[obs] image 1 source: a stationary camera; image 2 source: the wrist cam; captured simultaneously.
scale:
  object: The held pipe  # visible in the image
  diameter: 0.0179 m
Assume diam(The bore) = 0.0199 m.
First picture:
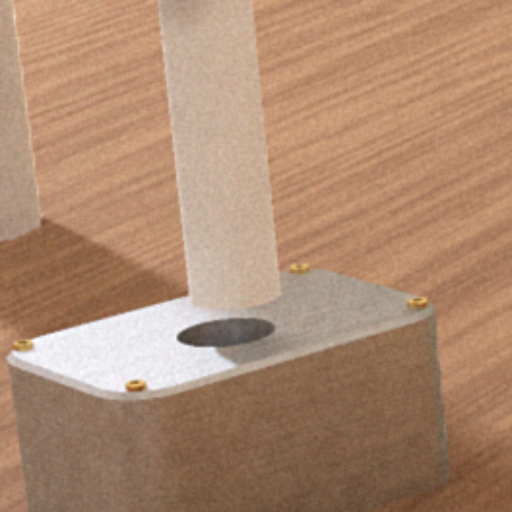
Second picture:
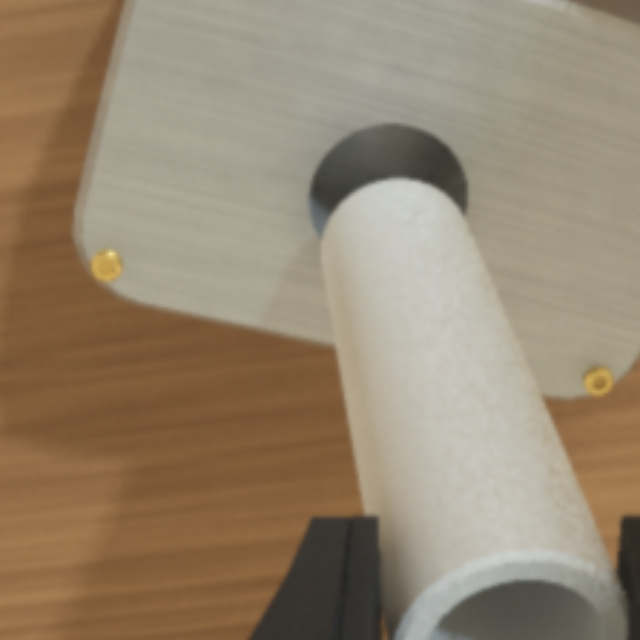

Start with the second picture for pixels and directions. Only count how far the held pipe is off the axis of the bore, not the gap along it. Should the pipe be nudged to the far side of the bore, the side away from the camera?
No
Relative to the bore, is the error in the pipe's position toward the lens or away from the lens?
Away from the lens
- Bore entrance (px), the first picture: (226, 332)
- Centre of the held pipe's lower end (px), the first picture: (235, 297)
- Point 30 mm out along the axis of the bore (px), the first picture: (209, 187)
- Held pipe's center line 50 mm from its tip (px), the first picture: (209, 48)
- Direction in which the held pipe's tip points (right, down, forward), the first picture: [0.05, 0.95, 0.32]
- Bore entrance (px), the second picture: (388, 199)
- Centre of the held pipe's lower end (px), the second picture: (395, 249)
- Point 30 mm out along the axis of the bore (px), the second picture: (417, 302)
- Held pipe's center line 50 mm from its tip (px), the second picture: (463, 475)
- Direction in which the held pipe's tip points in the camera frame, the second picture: [-0.15, -0.57, 0.81]
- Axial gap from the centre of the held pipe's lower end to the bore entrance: 7.7 mm
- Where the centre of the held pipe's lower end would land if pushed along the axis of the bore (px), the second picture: (389, 225)
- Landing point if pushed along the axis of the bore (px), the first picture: (239, 334)
